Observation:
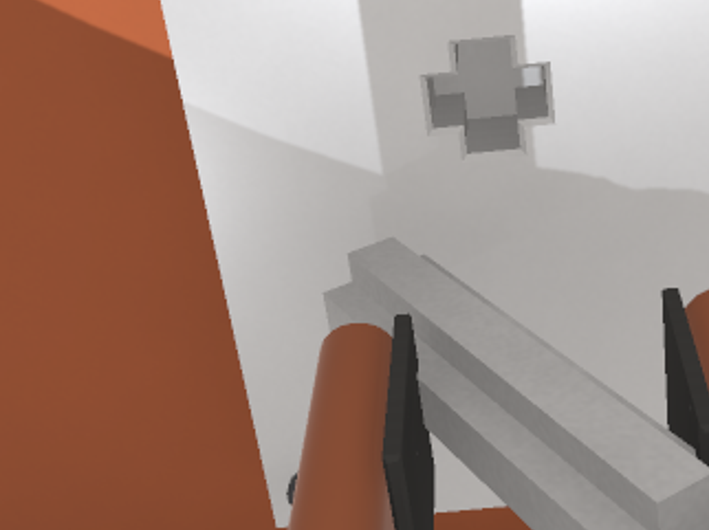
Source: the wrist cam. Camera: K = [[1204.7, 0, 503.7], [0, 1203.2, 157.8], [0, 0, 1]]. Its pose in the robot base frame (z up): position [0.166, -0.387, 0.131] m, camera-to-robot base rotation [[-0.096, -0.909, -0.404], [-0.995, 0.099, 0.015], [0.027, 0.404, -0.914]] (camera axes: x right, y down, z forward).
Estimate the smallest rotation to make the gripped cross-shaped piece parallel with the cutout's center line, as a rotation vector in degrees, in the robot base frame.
[-31, 0, 0]
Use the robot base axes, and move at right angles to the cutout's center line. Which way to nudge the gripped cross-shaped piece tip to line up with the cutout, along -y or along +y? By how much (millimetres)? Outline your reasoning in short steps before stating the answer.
Move right ≈ 10.2 mm, along [-0.18, -0.98, 0.00]
Move farther from the camera ≈ -19.6 mm, along [-0.98, 0.18, 0.00]
y: 10.2 × -0.98 + -19.6 × 0.18 = -13.5 mm
Answer: -y, 13.5 mm
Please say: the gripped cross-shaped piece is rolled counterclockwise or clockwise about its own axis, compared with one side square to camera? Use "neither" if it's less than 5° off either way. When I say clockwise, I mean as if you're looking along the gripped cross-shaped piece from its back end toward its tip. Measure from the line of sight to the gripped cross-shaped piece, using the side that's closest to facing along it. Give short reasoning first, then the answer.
Across its tip, its midline runs from (326, 315) to (427, 275)
Square to the camera, that would run from (341, 339) to (414, 251)
So it's rolled about 35° clockwise
Answer: clockwise
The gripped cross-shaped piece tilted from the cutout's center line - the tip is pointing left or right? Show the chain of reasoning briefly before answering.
Tip at (378, 295)
30 mm back along its center line: (539, 428)
If it were straight, that would be at (353, 480)
The difference has a component of 183.1 px right
At about 11.99 px/mm, that's 183.1 / 11.99 = 15.3 mm
Its back end leans asin(15.3 / 30) = 31° that way, so its tip points left
Answer: left
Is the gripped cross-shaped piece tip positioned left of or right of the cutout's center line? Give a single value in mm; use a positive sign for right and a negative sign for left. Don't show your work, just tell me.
-10.2
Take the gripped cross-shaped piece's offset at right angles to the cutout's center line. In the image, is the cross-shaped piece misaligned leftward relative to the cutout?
Yes
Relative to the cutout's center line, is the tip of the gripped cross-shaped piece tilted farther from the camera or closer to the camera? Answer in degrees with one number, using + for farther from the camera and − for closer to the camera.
7
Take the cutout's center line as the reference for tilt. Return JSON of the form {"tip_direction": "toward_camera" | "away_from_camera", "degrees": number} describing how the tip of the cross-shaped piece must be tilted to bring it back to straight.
{"tip_direction": "toward_camera", "degrees": 7}
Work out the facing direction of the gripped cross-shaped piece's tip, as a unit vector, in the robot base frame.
[-0.01, 0.52, -0.86]
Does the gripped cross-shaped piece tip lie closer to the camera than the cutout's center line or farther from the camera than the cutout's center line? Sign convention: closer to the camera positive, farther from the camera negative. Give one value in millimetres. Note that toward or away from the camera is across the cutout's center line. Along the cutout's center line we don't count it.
-19.6
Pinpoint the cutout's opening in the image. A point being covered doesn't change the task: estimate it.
(488, 99)
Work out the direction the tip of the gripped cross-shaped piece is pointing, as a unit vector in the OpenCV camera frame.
[-0.54, -0.29, 0.79]
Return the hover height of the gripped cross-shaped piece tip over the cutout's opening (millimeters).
8.0 mm
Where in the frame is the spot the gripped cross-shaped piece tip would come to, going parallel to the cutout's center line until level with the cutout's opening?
(383, 258)
